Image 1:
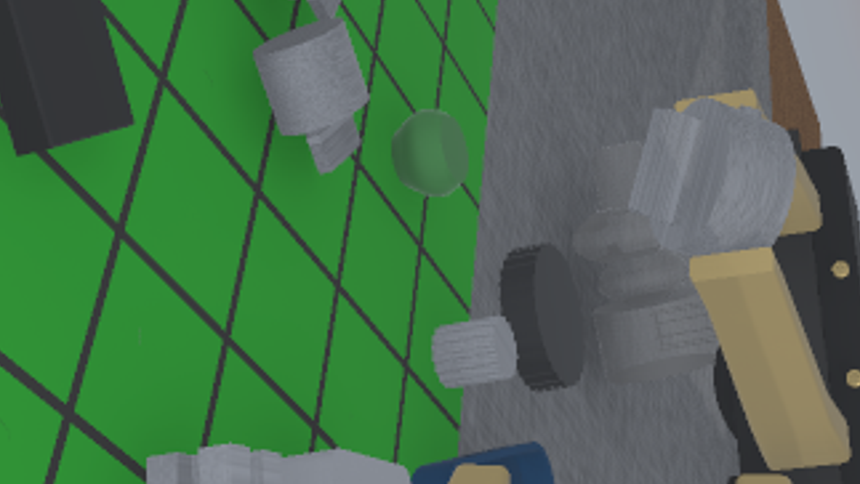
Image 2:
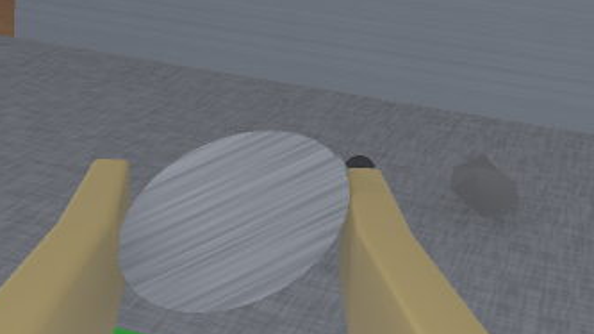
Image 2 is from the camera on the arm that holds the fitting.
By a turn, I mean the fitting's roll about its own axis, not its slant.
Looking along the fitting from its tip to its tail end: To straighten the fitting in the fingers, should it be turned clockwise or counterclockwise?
Counterclockwise

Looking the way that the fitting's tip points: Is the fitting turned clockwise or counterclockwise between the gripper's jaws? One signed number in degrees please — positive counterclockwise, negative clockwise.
25.9

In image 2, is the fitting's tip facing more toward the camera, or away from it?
Away
